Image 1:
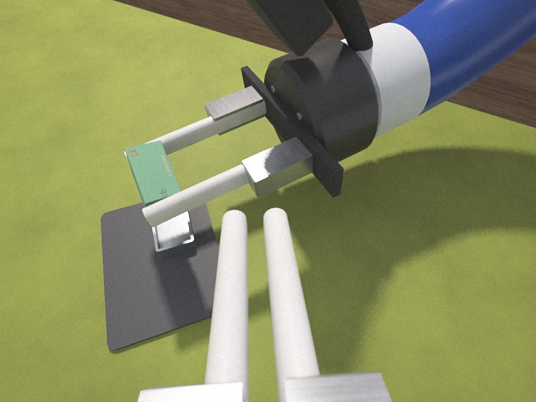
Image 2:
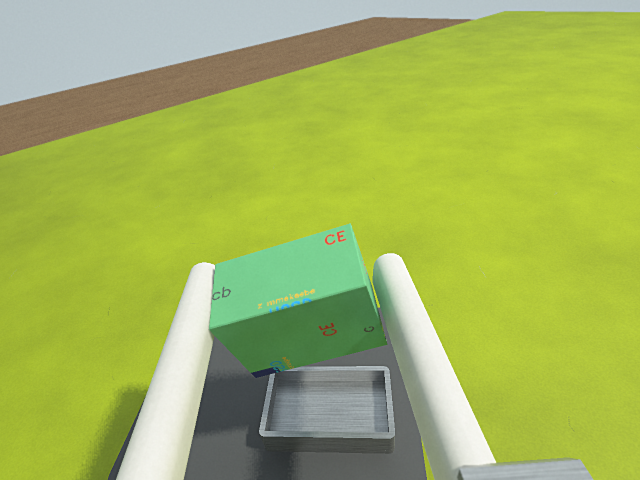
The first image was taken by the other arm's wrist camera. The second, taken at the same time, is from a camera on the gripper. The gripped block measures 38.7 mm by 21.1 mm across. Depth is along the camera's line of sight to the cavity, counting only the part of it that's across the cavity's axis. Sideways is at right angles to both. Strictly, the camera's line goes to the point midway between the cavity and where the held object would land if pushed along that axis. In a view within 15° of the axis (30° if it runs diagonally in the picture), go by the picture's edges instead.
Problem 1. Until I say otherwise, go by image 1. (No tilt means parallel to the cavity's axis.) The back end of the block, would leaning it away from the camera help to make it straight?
Yes
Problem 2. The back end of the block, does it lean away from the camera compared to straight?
No
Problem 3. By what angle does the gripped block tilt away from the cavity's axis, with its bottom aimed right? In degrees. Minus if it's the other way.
-8
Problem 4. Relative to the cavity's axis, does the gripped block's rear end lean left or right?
Right
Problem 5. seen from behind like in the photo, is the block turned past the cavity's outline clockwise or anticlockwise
anticlockwise
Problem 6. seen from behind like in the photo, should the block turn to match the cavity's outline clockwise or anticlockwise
clockwise
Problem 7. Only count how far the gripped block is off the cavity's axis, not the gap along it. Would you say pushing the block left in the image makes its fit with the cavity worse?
No
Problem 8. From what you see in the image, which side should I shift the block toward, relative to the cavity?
The left
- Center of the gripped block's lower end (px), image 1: [156, 191]
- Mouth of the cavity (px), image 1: [170, 220]
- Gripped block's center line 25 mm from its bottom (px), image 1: [153, 172]
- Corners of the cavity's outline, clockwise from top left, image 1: [150, 203], [181, 195], [191, 239], [158, 249]
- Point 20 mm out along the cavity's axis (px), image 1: [162, 206]
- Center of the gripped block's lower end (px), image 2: [316, 330]
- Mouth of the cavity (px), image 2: [327, 399]
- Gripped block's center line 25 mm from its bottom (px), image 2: [286, 280]
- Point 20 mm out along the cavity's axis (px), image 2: [322, 363]
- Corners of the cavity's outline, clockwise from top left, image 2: [275, 370], [384, 370], [389, 432], [264, 430]
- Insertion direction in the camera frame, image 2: [0.11, 0.80, 0.59]
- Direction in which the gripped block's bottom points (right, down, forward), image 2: [0.30, 0.65, 0.70]
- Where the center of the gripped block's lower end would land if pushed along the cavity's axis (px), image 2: [327, 402]
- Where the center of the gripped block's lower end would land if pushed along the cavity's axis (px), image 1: [172, 220]
